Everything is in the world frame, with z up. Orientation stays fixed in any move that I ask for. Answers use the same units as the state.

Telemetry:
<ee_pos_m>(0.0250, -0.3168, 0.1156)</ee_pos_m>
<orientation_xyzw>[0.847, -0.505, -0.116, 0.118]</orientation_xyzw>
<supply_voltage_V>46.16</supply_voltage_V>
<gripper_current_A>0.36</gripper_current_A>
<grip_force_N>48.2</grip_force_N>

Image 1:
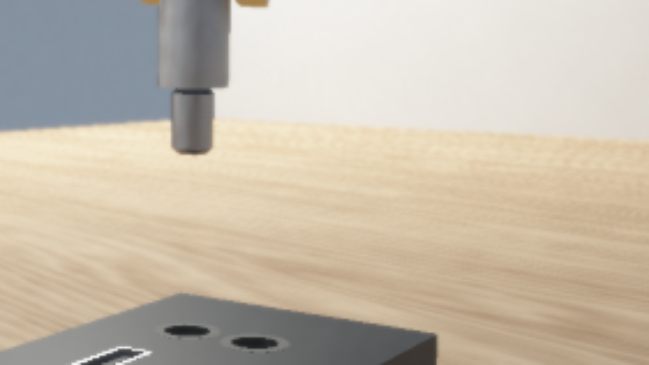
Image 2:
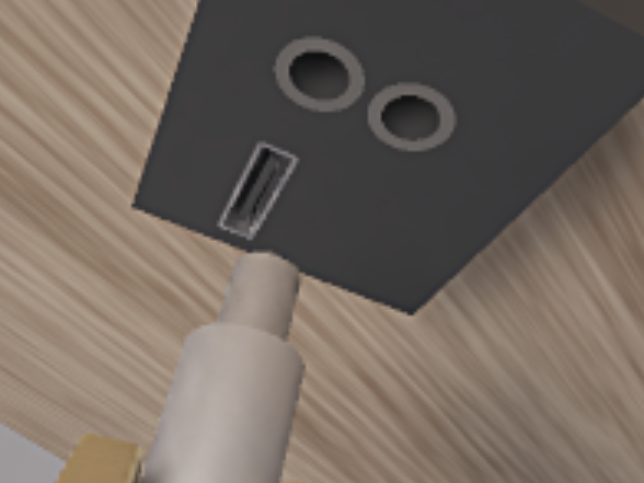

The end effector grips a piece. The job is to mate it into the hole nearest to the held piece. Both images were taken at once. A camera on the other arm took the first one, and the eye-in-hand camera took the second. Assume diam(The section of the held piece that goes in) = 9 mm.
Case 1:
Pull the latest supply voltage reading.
46.16 V
